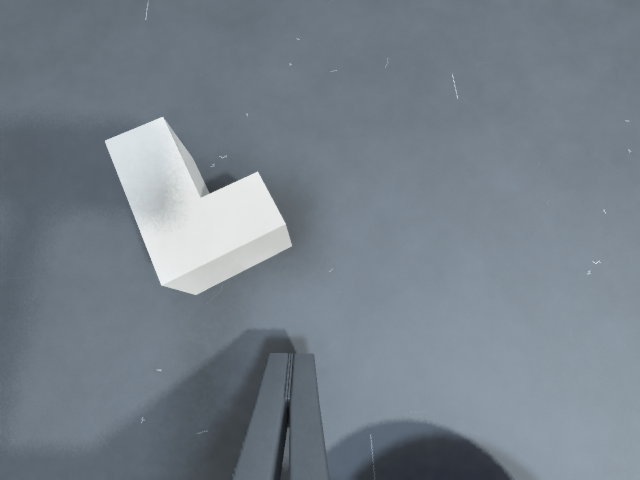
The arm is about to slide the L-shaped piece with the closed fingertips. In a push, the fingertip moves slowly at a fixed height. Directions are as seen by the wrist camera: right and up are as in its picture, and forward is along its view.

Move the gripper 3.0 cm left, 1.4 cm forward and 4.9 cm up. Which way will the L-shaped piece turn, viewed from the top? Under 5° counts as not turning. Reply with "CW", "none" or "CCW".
none
